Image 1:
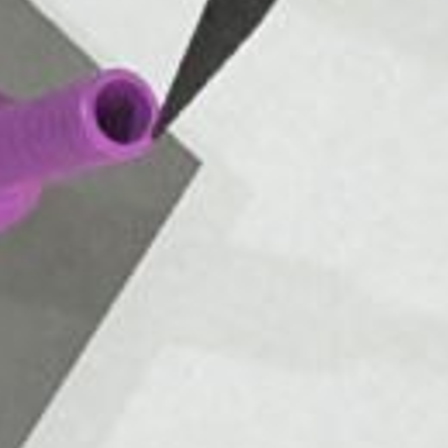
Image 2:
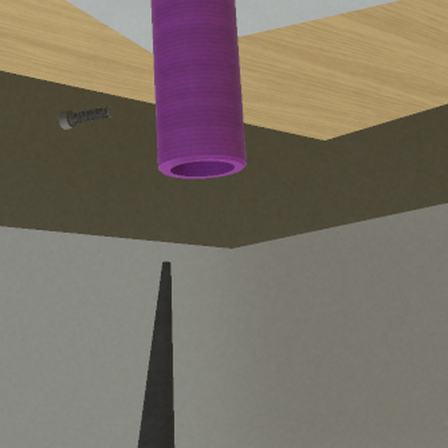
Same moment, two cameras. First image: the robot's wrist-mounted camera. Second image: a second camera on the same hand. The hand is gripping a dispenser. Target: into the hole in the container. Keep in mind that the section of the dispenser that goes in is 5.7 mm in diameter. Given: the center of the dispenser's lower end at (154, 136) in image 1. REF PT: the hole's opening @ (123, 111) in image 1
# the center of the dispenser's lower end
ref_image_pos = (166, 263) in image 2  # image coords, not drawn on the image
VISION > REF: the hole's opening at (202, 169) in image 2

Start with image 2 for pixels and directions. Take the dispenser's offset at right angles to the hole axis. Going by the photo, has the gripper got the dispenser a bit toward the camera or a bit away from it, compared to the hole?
A bit away from the camera, 2.0 mm.

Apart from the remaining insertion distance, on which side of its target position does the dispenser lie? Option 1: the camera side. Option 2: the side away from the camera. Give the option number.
2

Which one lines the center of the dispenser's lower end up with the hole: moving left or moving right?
right

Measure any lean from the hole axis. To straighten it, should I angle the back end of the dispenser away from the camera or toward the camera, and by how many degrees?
Away from the camera, 20 degrees
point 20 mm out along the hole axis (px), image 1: (208, 84)
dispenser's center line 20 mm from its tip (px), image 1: (195, 70)
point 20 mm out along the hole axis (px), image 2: (211, 323)
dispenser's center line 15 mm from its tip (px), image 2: (160, 373)
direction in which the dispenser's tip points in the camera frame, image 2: [0.05, -0.80, 0.59]
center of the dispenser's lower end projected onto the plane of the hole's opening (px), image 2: (162, 174)
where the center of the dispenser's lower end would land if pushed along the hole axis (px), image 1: (105, 149)

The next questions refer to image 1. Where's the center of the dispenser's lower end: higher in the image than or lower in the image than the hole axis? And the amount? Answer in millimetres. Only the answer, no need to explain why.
4.0 mm lower

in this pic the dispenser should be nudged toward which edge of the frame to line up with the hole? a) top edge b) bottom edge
a
